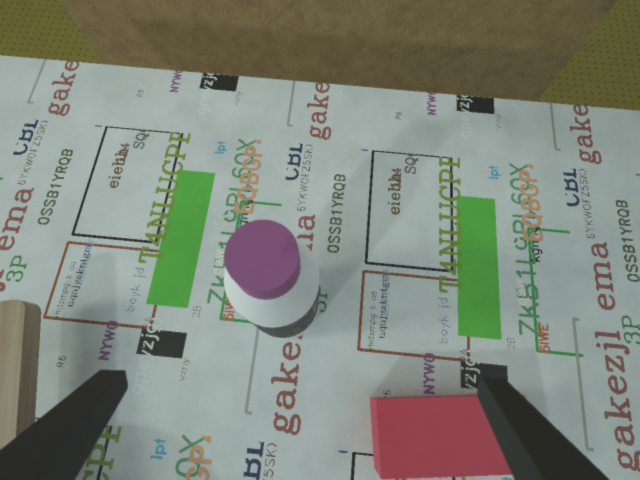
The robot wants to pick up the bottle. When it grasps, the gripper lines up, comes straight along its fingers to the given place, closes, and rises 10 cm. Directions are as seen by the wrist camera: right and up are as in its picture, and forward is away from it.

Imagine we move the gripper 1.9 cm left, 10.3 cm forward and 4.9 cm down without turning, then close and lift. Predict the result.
The fingers miss it, and close on air.

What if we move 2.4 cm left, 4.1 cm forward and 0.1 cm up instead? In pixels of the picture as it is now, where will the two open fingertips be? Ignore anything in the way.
(114, 333) and (358, 339)

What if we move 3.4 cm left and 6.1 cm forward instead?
(114, 323) and (328, 328)
